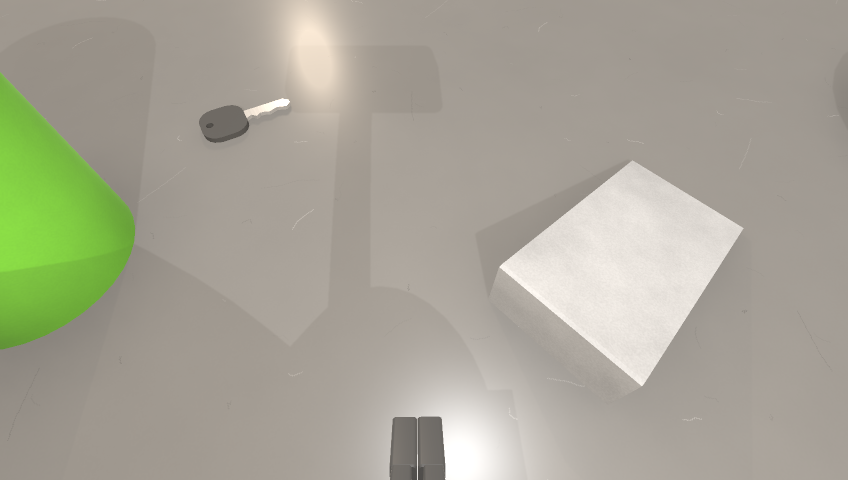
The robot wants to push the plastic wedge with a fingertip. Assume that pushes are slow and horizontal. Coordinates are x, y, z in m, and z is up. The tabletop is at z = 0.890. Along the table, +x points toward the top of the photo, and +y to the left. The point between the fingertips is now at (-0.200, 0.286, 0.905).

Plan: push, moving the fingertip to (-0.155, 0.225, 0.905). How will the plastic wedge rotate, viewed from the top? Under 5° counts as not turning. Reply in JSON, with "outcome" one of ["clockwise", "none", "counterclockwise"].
{"outcome": "none"}
